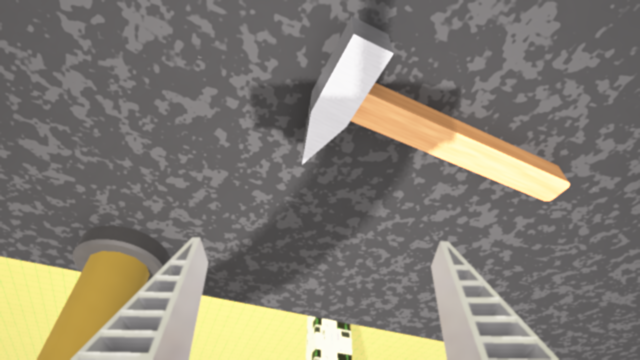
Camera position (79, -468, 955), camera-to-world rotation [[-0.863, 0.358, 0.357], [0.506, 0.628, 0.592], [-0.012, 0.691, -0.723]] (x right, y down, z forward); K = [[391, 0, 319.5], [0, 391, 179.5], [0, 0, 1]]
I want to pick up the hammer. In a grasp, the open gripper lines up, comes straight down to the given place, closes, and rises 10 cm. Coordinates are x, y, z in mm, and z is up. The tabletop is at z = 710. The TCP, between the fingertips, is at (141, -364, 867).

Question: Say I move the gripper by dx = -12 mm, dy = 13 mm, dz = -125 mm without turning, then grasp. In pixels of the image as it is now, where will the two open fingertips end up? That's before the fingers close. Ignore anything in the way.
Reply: (279, 89) and (420, 91)

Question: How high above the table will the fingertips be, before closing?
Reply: 32 mm

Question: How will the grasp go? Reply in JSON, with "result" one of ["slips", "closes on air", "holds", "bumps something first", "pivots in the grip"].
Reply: {"result": "closes on air"}
